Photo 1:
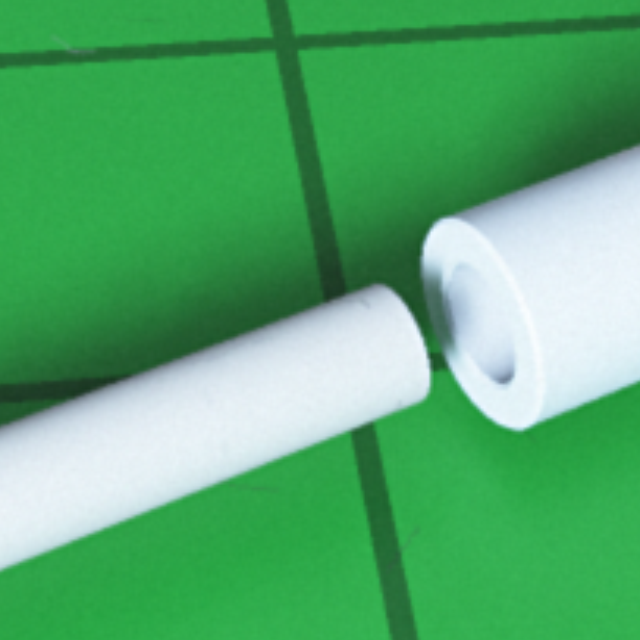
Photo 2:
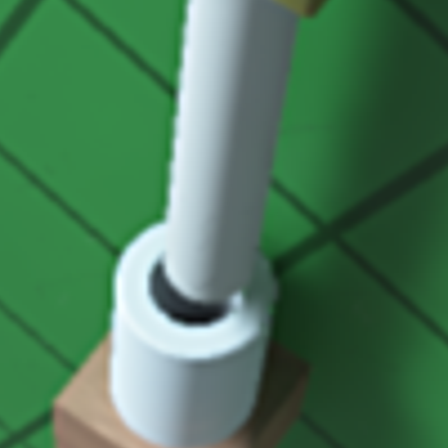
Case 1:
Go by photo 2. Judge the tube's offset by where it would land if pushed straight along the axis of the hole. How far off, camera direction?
1 mm too close to the camera.

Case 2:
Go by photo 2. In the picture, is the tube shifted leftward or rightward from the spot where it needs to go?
It's shifted rightward.

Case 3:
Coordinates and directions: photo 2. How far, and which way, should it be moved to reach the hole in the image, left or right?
1 mm left
